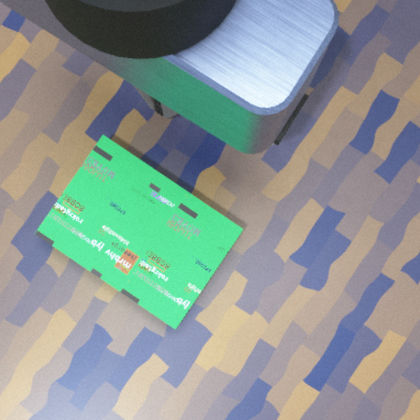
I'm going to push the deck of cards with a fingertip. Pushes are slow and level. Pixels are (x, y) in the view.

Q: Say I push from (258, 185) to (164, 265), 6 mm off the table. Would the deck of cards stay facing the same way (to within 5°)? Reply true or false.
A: false
